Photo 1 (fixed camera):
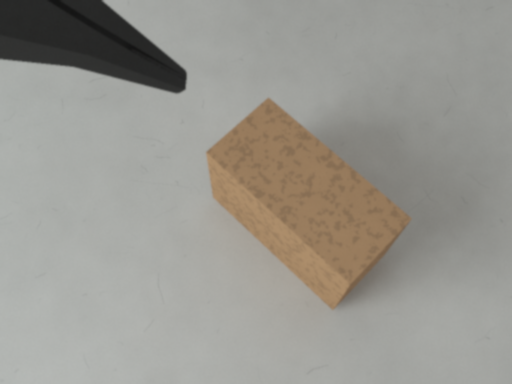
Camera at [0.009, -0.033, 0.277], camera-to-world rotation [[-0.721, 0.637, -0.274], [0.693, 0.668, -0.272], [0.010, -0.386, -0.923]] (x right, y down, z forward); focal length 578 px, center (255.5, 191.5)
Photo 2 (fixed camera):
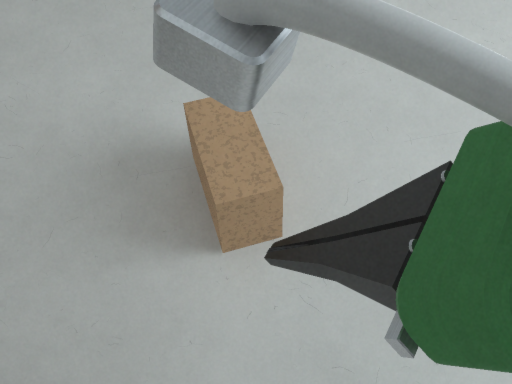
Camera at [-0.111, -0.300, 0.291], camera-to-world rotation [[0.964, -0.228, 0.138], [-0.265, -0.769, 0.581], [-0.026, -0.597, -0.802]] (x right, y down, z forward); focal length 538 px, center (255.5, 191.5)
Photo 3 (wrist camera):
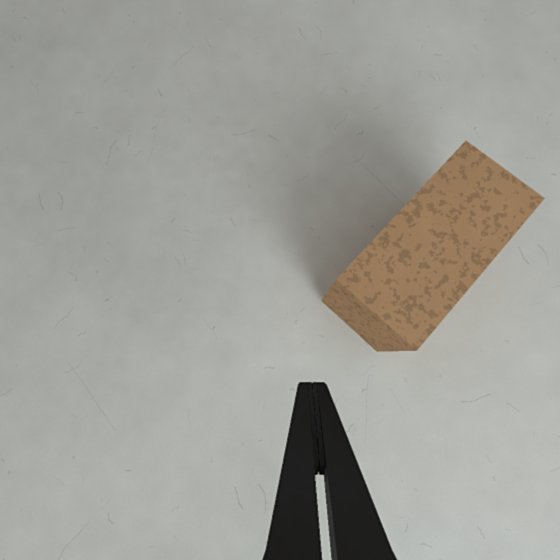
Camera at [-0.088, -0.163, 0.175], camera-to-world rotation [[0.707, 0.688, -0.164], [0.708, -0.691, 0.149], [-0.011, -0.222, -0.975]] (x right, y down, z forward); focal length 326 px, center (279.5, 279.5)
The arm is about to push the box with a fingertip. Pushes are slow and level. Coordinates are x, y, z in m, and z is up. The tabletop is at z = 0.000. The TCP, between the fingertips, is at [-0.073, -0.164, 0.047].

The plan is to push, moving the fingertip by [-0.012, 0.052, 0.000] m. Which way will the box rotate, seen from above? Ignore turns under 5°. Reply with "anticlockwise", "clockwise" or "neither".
clockwise

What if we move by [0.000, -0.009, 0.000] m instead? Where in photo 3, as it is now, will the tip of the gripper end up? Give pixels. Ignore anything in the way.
[294, 404]

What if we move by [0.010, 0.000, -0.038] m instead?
[319, 393]
